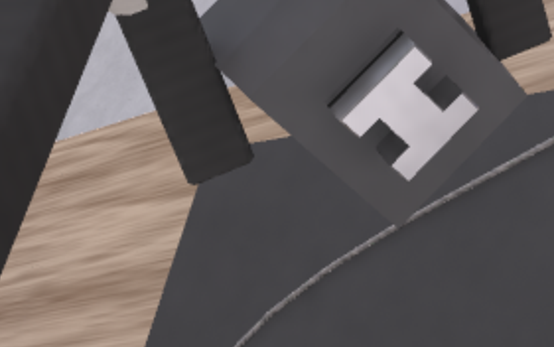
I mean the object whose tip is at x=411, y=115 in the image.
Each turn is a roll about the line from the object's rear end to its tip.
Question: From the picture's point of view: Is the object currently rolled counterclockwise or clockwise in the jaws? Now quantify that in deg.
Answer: counterclockwise, 25°
